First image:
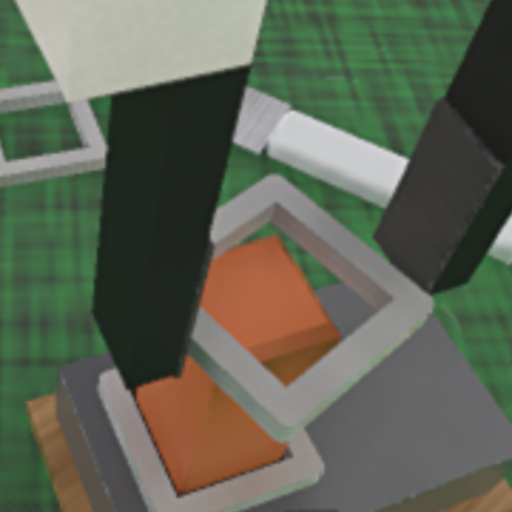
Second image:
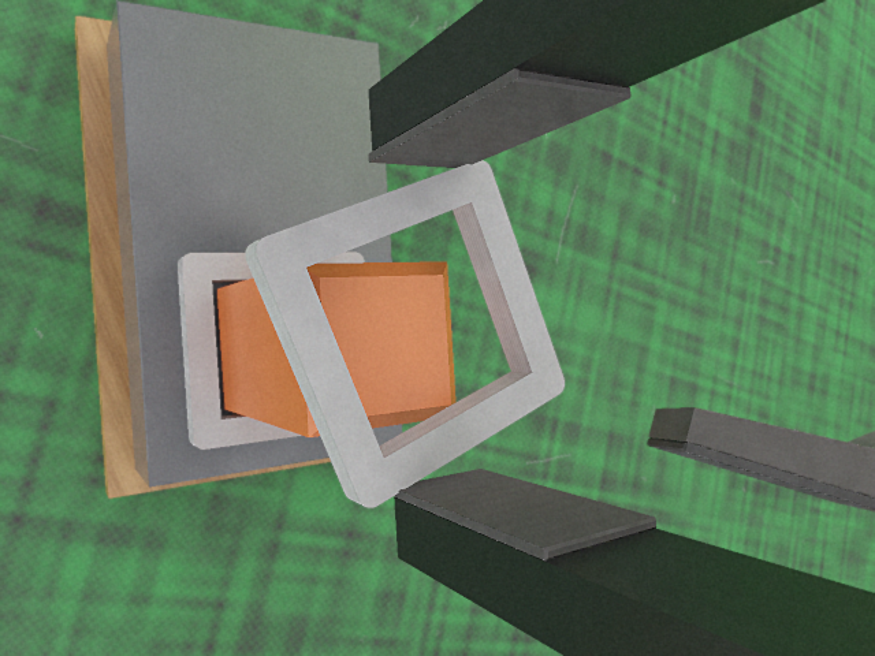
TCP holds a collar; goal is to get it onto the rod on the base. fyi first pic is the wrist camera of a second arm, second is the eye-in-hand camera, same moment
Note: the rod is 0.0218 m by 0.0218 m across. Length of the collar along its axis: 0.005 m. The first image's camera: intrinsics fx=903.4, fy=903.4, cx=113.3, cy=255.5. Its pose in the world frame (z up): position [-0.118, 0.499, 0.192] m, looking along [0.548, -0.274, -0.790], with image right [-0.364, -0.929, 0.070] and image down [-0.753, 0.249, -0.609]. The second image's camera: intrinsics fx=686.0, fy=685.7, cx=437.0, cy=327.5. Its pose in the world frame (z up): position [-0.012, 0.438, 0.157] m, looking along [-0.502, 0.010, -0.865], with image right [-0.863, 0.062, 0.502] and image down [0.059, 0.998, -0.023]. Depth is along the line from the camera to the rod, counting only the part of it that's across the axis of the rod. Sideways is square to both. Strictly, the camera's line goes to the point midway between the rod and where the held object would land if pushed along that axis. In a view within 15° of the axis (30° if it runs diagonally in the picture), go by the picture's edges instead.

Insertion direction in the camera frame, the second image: [-0.50, 0.02, 0.86]
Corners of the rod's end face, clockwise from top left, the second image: (319, 277), (443, 274), (451, 404), (328, 421)
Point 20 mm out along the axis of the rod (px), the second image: (472, 344)
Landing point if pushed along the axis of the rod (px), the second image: (410, 325)
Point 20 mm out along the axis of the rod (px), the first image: (278, 211)
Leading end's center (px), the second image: (411, 325)
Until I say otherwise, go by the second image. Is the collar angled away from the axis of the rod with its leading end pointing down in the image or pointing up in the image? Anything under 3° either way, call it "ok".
ok
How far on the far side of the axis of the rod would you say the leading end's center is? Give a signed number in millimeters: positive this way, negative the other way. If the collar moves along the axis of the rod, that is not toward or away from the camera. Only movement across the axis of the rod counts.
+3.3
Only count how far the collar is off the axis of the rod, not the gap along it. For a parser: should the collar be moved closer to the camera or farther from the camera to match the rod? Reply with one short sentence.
It should be moved closer to the camera.
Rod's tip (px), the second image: (388, 344)
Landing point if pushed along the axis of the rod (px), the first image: (274, 306)
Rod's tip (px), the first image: (251, 293)
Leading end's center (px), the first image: (274, 305)
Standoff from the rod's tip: 0.1 mm
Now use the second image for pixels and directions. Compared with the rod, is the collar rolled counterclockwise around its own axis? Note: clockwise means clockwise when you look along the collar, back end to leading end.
Yes
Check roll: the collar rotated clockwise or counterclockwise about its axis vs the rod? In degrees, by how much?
Counterclockwise, 20°
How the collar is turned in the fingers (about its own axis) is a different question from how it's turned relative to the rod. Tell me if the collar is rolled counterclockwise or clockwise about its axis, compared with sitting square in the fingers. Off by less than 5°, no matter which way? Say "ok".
Counterclockwise
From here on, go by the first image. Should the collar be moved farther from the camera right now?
Yes
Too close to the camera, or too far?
Too close.
